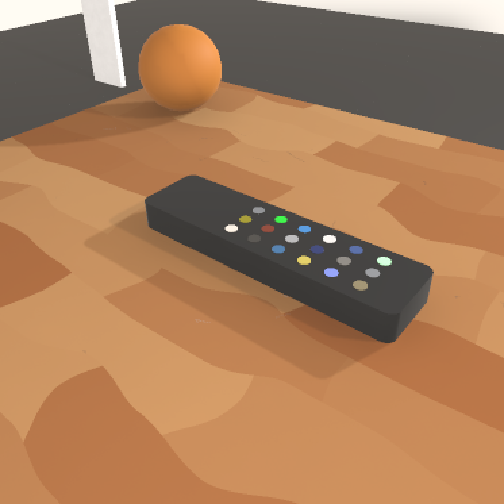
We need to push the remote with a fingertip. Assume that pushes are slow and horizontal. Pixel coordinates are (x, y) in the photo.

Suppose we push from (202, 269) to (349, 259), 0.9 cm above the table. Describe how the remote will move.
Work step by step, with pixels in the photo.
In the photo, it goes mostly right.
The center of mass is at (273, 244).
The push's line passes below the center of mass.
Pushing right, below the center of mass, turns it counterclockwise.
Answer: It slides, and turns counterclockwise by about 20° (seen from above).
